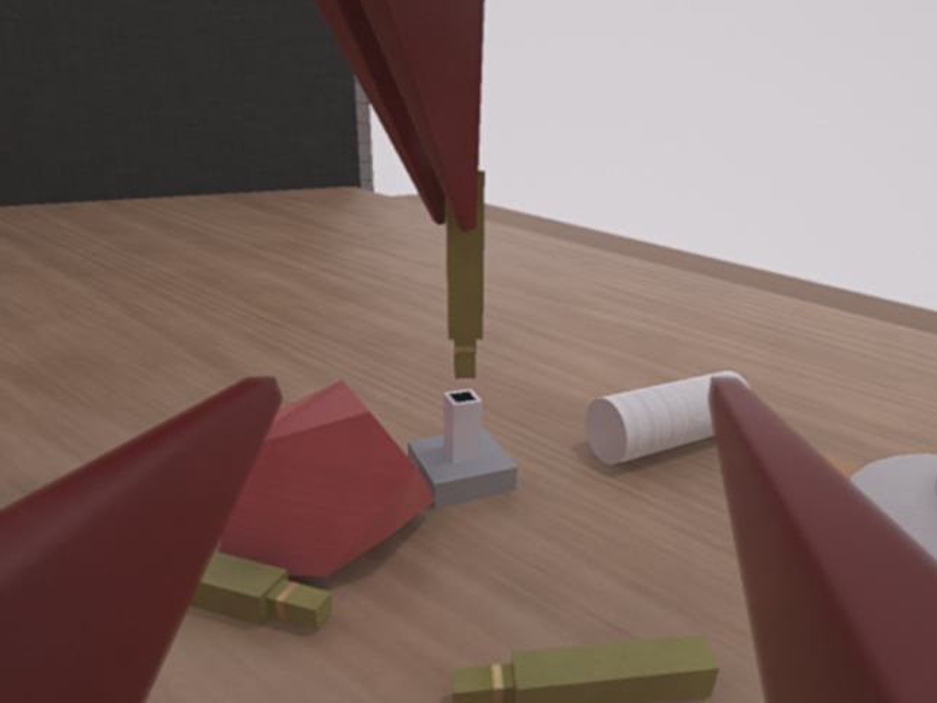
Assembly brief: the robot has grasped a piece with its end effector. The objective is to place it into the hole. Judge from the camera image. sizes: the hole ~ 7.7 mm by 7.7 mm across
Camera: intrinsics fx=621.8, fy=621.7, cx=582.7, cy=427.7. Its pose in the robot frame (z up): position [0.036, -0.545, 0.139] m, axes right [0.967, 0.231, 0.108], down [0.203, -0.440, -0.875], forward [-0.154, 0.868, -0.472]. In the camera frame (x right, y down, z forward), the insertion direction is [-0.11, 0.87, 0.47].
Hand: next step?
Swing the piece's upper end 3° towards the camera, pivoting on its tip. Twist it 17° counterclockwise, as seen from its upper end. Move the piece 0.6 mm left and 4.1 mm away from the camera. Then slide it straight in.
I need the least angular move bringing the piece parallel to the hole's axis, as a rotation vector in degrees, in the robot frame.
[3, 2, 0]
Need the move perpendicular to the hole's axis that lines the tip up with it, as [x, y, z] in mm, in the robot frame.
[-2.1, 3.5, 0.0]
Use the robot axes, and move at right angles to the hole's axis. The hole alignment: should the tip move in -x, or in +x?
-x
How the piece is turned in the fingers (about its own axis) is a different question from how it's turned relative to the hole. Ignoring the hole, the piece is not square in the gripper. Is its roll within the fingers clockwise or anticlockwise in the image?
Clockwise
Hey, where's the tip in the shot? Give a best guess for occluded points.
[464, 375]
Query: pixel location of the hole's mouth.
[462, 396]
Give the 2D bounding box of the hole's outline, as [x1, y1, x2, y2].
[449, 391, 476, 402]
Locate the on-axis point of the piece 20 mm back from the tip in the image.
[464, 320]
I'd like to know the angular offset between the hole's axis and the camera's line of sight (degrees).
64
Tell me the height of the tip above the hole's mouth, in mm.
10.6
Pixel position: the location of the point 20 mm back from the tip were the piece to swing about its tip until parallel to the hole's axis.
[465, 321]
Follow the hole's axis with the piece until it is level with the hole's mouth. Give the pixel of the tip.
[464, 401]
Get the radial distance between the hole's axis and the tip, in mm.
4.1
